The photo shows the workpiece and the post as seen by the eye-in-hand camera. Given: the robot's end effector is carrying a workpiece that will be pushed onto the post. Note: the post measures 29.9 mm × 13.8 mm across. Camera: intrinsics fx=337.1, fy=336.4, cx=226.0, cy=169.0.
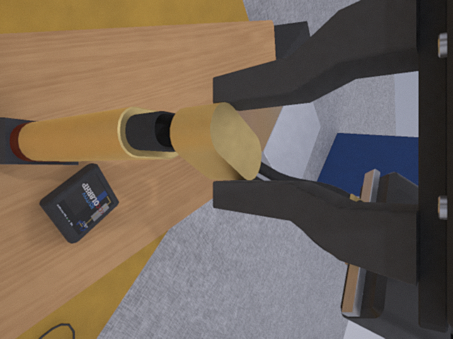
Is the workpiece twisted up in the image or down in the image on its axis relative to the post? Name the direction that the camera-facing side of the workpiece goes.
up

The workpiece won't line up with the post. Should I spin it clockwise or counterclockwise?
Spin it 27° counterclockwise.

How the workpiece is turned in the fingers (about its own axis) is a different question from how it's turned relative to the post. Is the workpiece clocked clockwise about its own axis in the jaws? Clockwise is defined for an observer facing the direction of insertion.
yes

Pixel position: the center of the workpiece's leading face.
[200, 145]

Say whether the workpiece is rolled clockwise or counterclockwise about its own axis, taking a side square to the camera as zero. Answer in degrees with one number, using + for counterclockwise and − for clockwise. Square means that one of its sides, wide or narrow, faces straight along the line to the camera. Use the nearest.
-32

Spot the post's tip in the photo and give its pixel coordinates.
[180, 132]

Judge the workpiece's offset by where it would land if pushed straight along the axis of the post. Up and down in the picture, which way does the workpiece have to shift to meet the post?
Up

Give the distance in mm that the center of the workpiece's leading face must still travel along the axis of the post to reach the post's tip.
8 mm

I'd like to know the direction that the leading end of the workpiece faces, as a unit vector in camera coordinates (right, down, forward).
[-0.83, 0.00, 0.56]

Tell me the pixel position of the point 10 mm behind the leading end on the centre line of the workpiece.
[222, 144]

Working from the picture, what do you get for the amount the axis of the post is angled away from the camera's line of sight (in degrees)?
48

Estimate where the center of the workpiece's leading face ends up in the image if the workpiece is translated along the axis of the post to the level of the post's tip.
[184, 146]

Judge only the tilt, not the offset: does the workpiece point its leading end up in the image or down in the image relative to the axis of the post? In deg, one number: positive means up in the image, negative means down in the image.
0

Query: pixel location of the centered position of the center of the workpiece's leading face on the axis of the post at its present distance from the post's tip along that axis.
[196, 130]
